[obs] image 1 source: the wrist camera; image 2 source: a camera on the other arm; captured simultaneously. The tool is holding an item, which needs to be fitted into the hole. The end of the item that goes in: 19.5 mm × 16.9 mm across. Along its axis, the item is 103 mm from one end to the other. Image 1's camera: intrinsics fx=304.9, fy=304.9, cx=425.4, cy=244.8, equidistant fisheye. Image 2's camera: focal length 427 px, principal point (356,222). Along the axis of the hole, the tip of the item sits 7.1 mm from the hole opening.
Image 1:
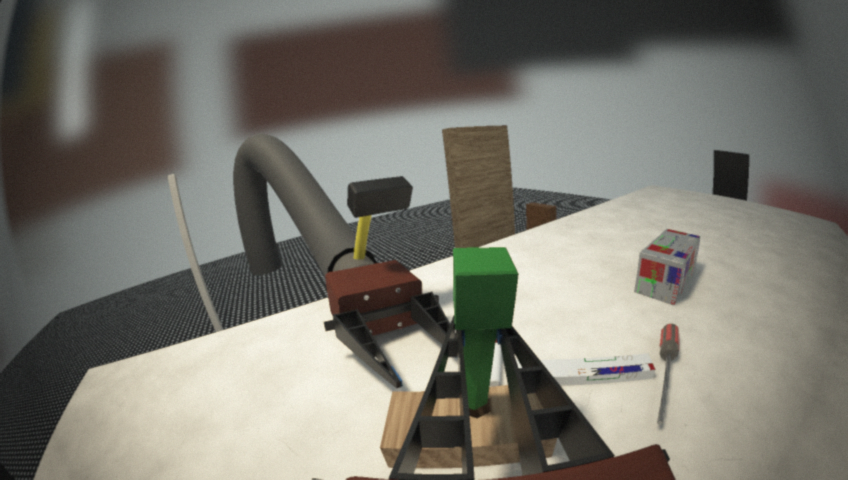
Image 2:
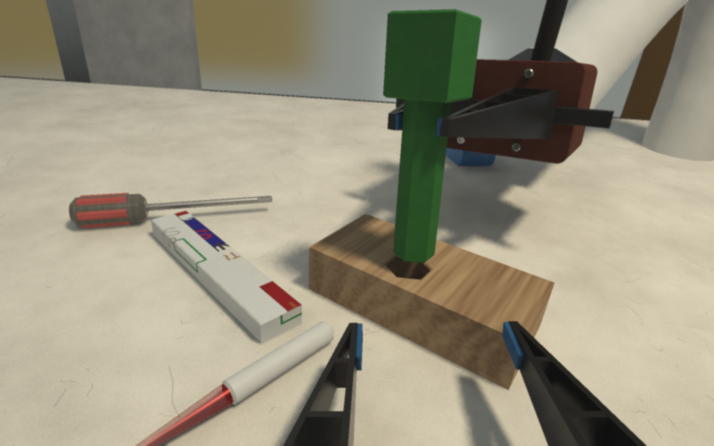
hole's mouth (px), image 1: (476,406)
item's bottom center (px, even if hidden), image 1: (473,399)
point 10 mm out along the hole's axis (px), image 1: (475,396)
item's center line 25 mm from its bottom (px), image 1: (475,374)
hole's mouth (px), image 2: (408,266)
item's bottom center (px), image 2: (413,255)
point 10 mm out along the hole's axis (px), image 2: (411,248)
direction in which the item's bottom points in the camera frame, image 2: [-0.04, 0.94, 0.35]
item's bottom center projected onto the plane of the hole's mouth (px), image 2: (411,268)
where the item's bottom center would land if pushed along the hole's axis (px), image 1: (473,406)
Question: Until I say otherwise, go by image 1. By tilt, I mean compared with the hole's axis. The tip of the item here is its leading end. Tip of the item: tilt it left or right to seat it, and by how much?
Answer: Right by 5.2°
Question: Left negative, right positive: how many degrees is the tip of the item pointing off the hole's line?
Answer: -5.2°
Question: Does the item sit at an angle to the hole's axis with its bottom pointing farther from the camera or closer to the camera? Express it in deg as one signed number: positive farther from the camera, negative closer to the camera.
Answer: 4.6
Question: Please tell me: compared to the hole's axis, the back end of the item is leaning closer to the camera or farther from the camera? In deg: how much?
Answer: 4.6° closer
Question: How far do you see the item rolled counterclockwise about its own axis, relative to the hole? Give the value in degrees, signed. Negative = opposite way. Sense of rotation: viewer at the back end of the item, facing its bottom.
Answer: 1.4
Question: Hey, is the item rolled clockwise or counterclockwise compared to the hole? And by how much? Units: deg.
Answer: 1.4° counterclockwise
